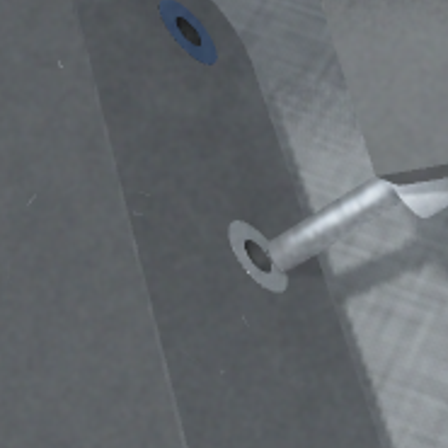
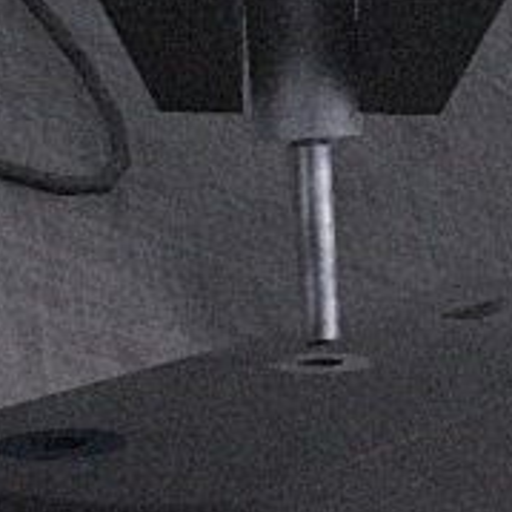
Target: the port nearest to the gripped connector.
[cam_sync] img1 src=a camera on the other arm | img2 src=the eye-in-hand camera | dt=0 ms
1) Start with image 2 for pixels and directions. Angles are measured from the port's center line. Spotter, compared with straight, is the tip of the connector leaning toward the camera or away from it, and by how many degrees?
Toward the camera, 4°

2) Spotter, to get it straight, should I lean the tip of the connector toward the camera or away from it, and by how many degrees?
Away from the camera, 4°

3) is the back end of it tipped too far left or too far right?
left

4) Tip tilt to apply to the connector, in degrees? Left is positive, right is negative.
+3°

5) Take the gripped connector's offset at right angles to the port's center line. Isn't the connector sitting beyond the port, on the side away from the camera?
Yes

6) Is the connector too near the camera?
No

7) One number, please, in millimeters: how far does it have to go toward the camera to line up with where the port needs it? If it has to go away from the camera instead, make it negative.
+1 mm
